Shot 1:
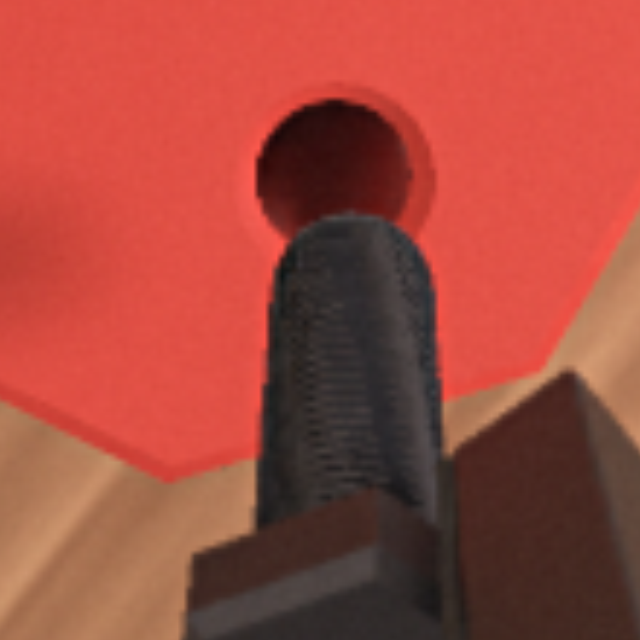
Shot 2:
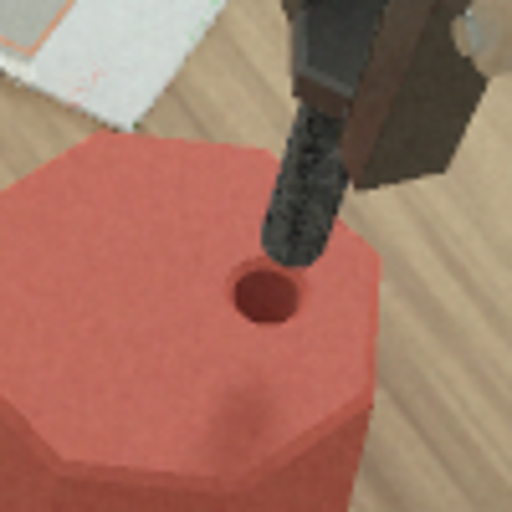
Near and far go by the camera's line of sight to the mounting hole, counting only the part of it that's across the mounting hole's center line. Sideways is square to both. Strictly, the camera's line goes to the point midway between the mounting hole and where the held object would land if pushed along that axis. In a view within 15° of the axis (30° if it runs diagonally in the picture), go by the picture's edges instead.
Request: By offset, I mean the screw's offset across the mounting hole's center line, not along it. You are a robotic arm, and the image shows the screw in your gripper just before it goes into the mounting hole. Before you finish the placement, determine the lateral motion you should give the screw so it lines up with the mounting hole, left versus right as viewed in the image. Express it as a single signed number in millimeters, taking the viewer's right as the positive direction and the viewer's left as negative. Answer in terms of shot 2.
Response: -2.4 mm
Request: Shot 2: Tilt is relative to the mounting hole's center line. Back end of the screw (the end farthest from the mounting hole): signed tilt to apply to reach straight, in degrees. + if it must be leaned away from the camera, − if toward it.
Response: 8°
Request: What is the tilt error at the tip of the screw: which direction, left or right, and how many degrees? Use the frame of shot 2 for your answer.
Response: Left, 4°
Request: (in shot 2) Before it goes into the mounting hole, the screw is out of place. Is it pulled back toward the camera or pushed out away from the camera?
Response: Pulled back
